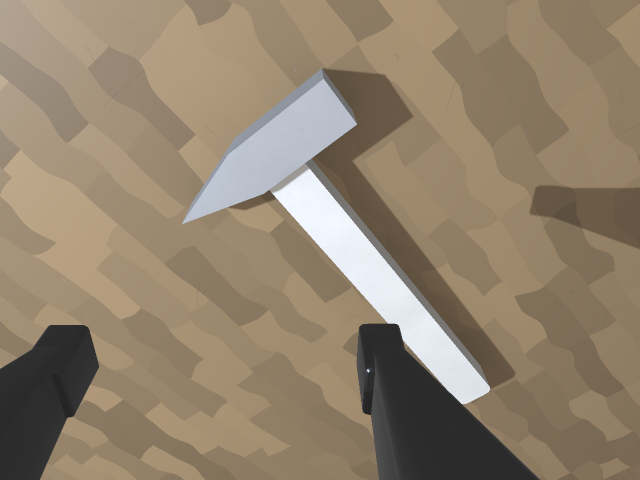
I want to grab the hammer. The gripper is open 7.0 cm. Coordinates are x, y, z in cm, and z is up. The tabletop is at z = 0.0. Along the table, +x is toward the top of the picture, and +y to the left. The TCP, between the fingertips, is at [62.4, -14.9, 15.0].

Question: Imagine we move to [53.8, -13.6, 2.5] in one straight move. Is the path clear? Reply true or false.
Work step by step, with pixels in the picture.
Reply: Path of the gripper's tip: [227, 346] to [248, 313]
Height above the table: 15.0 cm to 2.5 cm
Nothing is in the way.
Answer: true
